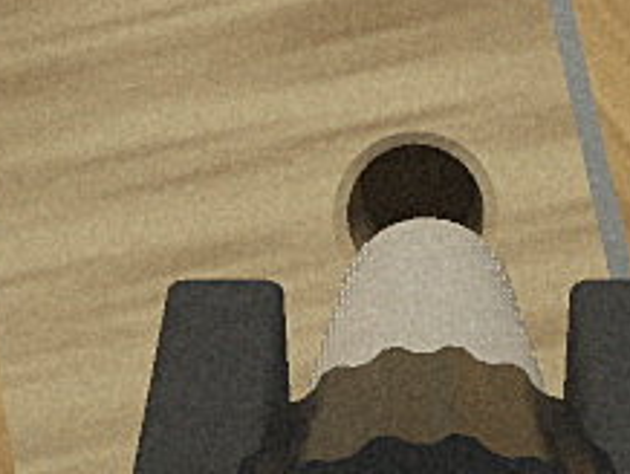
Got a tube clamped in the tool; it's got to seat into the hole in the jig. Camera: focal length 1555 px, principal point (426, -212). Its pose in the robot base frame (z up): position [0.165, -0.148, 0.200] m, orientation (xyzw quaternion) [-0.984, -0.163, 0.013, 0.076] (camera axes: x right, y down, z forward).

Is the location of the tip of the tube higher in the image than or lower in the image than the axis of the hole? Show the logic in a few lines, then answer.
Tip at (426, 306), hole at (415, 215)
Gap along the axis ≈ 38.4 mm
Pushed straight in, it lands at (426, 235)
Its miss has a component of 20.0 px toward the bottom of the picture
Scale that way ≈ 10.77 px/mm
Offset = 20.0 / 10.77 = 1.9 mm
=> Lower

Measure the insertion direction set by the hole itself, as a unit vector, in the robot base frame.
[0.00, 0.00, -1.00]

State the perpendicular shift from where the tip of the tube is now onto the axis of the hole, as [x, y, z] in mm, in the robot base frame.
[-1.6, 1.4, 0.0]

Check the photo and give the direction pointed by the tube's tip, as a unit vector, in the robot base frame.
[0.00, 0.00, -1.00]

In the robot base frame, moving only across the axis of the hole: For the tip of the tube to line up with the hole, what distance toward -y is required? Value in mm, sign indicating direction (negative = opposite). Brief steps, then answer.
Move to the right ≈ -1.1 mm, along [0.95, 0.32, 0.00]
Move toward the bottom of the picture ≈ -1.9 mm, along [0.32, -0.95, 0.00]
y: -1.1 × 0.32 + -1.9 × -0.95 = 1.5 mm
=> -1.5
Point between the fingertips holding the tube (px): (426, 432)
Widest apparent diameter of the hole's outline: 143 px
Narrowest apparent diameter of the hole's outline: 138 px
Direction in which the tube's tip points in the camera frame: [0.00, 0.15, 0.99]
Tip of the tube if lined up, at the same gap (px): (411, 279)
